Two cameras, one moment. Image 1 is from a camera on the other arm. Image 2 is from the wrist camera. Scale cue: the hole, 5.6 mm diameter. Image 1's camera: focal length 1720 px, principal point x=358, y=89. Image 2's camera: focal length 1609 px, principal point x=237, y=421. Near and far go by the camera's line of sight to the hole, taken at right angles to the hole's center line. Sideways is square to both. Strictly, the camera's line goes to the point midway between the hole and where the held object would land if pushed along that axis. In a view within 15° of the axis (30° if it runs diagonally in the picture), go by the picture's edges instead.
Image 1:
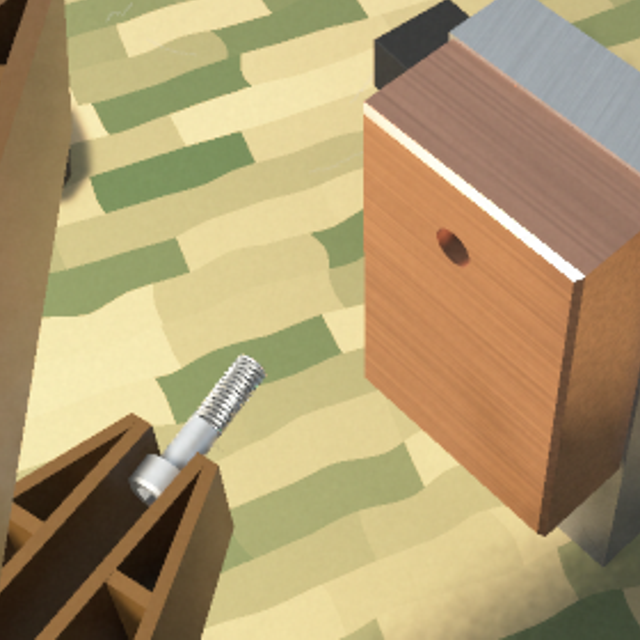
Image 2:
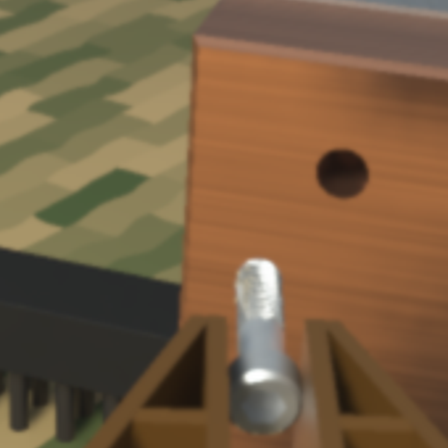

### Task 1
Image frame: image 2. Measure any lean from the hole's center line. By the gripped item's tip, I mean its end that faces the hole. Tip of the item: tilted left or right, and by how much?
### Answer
Left by 14°
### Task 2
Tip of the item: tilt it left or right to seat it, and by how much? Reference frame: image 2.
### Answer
Right by 14°
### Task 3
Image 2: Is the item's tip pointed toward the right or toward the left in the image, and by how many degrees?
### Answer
Toward the left, 14°
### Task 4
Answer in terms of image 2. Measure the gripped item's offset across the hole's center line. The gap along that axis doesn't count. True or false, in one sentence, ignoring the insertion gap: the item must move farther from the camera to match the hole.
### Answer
True, it must move farther from the camera.
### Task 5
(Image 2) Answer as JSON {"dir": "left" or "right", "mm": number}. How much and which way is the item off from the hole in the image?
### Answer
{"dir": "left", "mm": 3.2}
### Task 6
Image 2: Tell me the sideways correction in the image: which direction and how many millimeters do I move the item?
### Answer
Right, 3.2 mm
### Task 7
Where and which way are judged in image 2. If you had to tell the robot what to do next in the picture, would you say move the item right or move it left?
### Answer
I'd say move it right.
